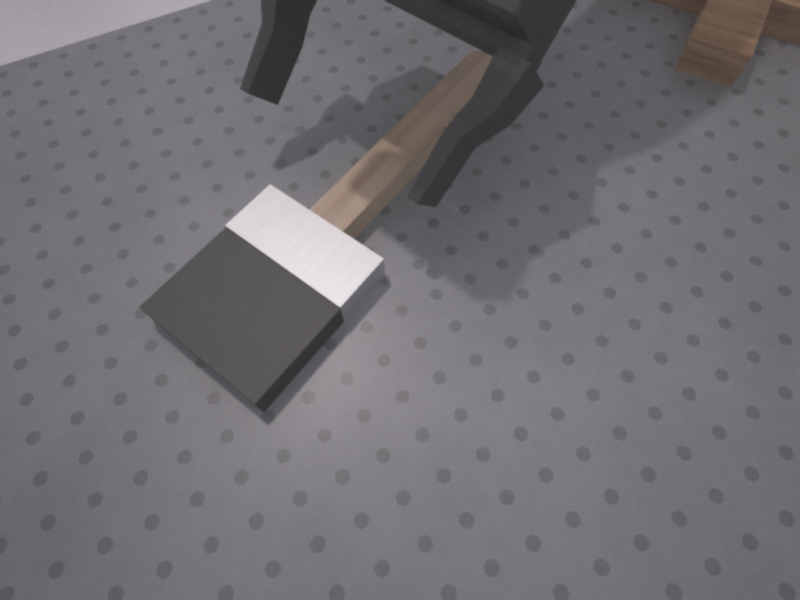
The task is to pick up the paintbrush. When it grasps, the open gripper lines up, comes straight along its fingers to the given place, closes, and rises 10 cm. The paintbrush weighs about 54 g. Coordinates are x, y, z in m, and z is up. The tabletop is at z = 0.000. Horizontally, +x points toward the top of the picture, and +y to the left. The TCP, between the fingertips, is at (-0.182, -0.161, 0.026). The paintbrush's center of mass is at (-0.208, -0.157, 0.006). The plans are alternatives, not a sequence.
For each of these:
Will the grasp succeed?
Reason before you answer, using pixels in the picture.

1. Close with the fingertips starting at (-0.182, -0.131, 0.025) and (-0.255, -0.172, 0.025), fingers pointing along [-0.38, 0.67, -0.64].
Open fingertips: (261, 149) and (356, 312)
Their height above the table: 0.025 m
Way in: clear.
Between the pads: nothing. They close 0.006 m to the side of it.
Answer: No.

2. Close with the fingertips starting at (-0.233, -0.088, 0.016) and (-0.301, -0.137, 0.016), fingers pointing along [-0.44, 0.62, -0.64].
Open fingertips: (138, 269) and (241, 456)
Their height above the table: 0.016 m
Way in: clear.
The fingers overlap it by 0.006 m from their tips.
They meet a corner or a slope.
That's too steep for friction to hold.
Answer: No.

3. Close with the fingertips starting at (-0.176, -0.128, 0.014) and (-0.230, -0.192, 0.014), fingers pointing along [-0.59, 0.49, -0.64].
Open fingertips: (262, 157) and (414, 263)
Their height above the table: 0.014 m
Way in: clear.
The fingers overlap it by 0.009 m from their tips.
Width at the pads: 0.017 m
Once gripped, the pads press on it head-on.
Weight: about 54 g
Center of mass: (327, 229)
The pads can hold that.
Answer: Yes.

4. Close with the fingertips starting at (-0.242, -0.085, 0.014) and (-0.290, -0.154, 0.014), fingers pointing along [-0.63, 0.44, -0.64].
Open fingertips: (128, 293) and (299, 423)
Their height above the table: 0.014 m
Way in: clear.
The fingers overlap it by 0.009 m from their tips.
Width at the pads: 0.060 m
Once gripped, the pads press on it head-on.
Weight: about 54 g
Center of mass: (327, 229)
The pads can hold that.
Answer: Yes.

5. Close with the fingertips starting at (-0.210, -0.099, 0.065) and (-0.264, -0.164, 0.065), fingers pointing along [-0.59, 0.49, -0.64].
Open fingertips: (114, 129) and (307, 277)
Their height above the table: 0.065 m
Way in: clear.
Between the pads: nothing. They close 0.059 m to the side of it.
Answer: No.

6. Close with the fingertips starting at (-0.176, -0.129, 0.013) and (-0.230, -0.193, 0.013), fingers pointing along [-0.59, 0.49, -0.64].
Open fingertips: (265, 159) and (416, 265)
Their height above the table: 0.013 m
Way in: clear.
The fingers overlap it by 0.011 m from their tips.
Width at the pads: 0.018 m
Once gripped, the pads press on it head-on.
Weight: about 54 g
Center of mass: (327, 229)
The pads can hold that.
Answer: Yes.
